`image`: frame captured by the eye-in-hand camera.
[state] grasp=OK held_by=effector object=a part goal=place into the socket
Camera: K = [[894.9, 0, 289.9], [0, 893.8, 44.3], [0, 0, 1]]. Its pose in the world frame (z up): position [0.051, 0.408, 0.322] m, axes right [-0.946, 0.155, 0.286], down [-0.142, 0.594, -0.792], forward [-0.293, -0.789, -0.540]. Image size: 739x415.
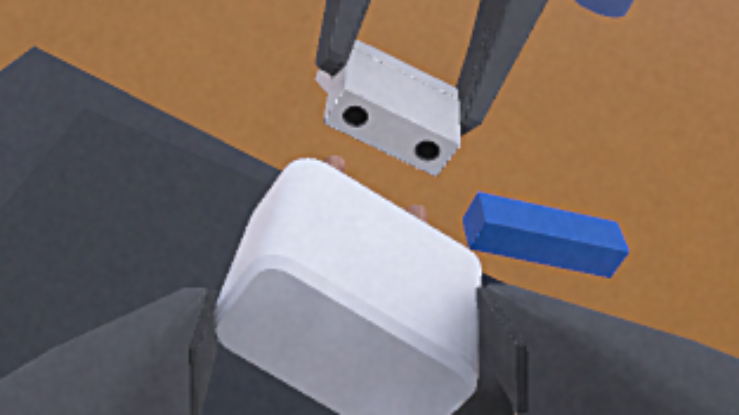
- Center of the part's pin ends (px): (376, 187)
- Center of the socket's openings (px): (391, 133)
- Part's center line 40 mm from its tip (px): (344, 334)
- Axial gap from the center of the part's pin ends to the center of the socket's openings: 31.2 mm
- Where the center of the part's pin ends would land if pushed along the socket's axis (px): (383, 100)
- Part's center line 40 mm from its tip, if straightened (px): (362, 346)
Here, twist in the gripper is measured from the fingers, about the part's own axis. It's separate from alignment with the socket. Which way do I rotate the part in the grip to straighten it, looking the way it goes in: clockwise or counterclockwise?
counterclockwise
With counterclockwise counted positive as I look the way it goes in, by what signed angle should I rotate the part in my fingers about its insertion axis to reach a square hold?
30.2°
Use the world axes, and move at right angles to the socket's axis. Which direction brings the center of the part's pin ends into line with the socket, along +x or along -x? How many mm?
-x, 4.6 mm
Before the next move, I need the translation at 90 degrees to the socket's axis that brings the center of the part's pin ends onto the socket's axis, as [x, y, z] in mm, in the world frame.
[-4.6, 1.7, -8.0]
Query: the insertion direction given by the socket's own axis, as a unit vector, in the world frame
[-0.31, -0.95, -0.03]
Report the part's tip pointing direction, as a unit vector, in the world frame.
[-0.39, -0.92, -0.06]
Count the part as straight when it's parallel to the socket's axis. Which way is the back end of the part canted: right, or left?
It's canted left.
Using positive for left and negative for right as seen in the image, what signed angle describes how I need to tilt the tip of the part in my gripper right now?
4.3°
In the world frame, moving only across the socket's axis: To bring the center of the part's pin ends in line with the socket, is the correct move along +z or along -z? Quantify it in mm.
-z, 8.0 mm
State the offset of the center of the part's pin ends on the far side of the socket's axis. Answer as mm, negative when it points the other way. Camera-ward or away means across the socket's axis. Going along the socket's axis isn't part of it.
-9.0
